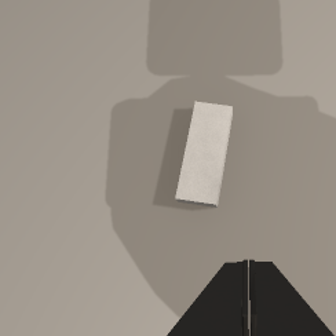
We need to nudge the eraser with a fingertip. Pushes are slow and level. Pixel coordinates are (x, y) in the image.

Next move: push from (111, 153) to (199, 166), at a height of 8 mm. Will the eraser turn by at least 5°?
Yes
